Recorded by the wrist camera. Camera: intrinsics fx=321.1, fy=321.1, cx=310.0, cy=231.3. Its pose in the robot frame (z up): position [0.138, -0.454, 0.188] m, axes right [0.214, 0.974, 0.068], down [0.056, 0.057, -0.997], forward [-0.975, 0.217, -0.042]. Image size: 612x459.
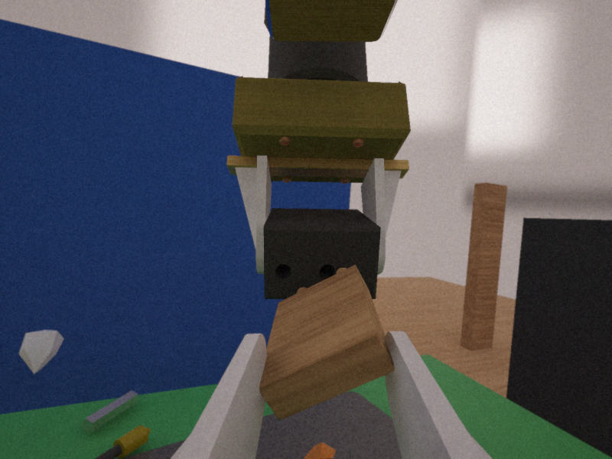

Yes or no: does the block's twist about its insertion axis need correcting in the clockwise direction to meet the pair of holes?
Yes
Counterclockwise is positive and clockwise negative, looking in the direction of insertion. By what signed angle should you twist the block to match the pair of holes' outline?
-30°
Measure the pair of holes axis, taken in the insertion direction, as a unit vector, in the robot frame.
[-0.97, 0.15, 0.17]
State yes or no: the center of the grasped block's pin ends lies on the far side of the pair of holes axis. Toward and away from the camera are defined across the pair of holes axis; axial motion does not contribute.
Yes
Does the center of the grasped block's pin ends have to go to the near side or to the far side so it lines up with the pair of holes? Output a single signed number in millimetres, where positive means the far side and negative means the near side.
-6
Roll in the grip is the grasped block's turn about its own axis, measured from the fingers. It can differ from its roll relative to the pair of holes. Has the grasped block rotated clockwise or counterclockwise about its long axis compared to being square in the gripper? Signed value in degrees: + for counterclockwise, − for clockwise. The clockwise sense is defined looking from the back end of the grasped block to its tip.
27
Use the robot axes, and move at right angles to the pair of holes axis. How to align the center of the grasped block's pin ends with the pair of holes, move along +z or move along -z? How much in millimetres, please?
4 mm +z
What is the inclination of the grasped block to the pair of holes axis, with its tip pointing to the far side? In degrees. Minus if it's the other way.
-1
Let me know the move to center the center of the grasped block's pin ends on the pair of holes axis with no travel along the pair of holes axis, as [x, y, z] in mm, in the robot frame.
[-0.6, -7.9, 3.9]
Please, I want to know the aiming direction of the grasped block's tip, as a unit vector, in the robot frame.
[-0.95, 0.22, 0.21]
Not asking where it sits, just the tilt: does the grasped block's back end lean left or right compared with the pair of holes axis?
Left
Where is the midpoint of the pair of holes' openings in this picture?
(305, 272)
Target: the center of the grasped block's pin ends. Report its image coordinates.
(323, 283)
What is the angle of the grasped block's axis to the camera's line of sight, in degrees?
24
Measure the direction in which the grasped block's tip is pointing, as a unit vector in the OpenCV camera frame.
[0.03, -0.25, 0.97]
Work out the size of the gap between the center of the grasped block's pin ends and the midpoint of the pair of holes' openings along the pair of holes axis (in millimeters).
2
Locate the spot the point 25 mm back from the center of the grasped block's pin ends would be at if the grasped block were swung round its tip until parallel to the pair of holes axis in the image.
(328, 309)
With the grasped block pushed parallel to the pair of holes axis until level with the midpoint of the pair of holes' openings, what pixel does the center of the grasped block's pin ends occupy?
(322, 281)
